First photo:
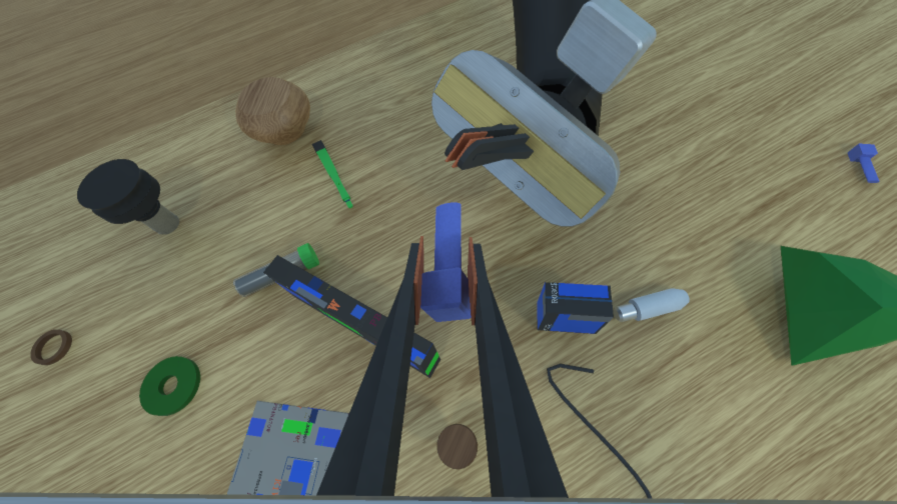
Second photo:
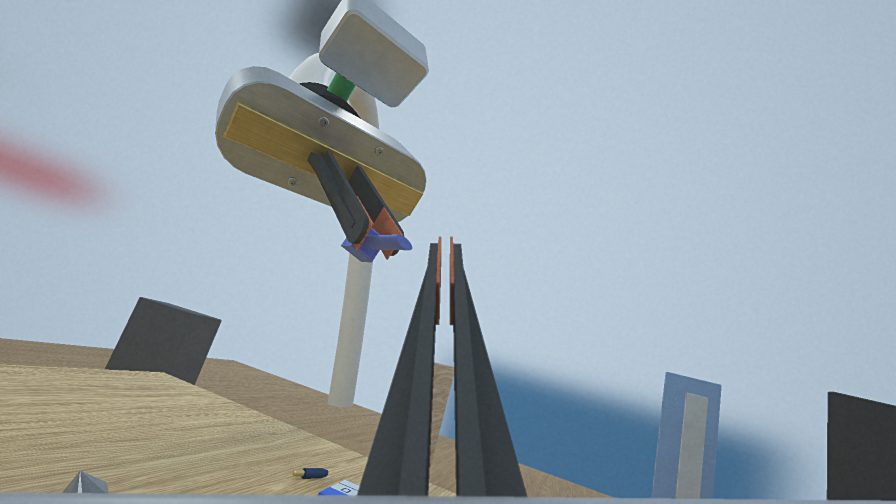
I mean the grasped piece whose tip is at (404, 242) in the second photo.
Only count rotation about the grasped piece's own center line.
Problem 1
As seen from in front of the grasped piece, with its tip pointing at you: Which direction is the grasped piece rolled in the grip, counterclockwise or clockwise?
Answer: Clockwise

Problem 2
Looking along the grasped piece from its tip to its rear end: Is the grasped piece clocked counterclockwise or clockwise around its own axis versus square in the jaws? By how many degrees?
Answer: Clockwise, 20°
